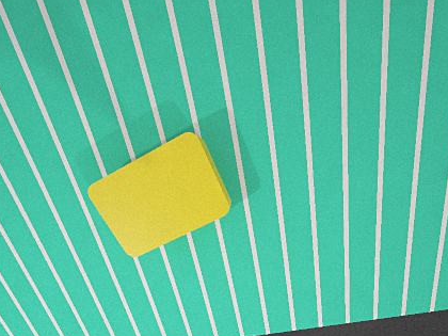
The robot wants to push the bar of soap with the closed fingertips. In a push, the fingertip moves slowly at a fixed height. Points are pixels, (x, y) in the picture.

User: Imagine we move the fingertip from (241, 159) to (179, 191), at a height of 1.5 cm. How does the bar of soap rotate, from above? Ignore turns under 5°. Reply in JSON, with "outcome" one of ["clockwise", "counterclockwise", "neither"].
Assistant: {"outcome": "neither"}

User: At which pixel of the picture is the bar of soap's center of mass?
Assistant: (164, 198)

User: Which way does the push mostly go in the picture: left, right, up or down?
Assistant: left
